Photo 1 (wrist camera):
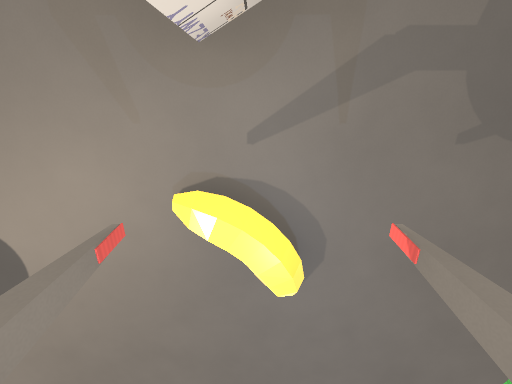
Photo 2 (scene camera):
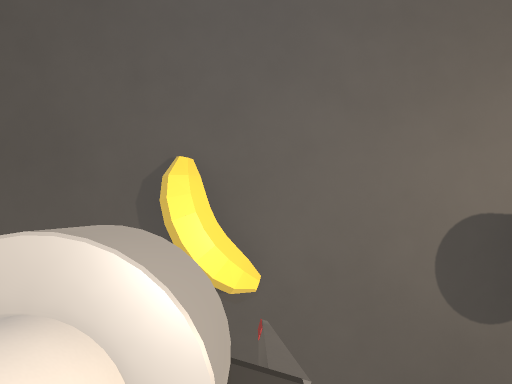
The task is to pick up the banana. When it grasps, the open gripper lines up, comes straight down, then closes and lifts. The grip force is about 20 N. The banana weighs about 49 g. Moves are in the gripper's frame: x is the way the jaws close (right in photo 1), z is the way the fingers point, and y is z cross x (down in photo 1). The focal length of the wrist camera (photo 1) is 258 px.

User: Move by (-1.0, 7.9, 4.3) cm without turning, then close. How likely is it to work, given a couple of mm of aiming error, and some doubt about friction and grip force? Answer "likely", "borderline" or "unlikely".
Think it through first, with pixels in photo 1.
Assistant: Open fingertips: (162, 299) and (322, 300)
Their height above the table: 1.3 cm
Way in: clear.
Between the pads: nothing. They close 0.1 cm to the side of it.
Answer: unlikely
